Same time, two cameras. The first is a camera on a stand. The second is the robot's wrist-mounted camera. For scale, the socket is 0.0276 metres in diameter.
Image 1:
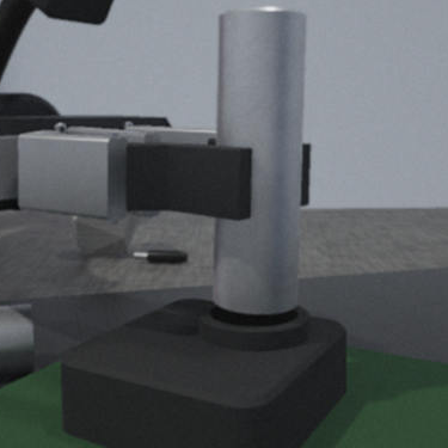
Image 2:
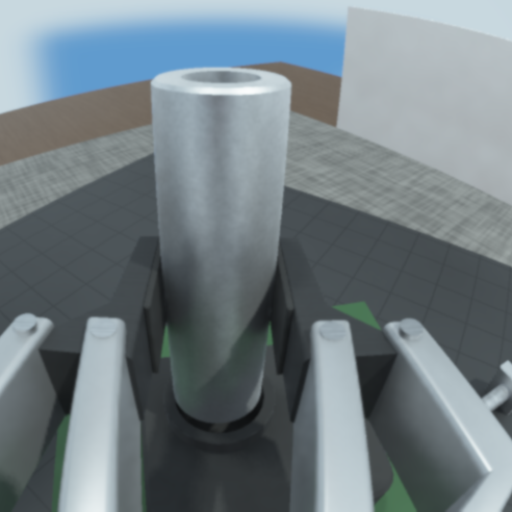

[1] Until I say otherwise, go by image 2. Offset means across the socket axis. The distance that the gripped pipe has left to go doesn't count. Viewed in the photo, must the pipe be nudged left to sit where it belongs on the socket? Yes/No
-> No
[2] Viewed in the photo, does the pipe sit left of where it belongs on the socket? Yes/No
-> Yes
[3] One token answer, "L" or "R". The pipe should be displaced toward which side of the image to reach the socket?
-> R
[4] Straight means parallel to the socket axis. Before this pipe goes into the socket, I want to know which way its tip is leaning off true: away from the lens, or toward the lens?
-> Toward the lens
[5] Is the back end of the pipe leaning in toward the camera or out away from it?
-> away
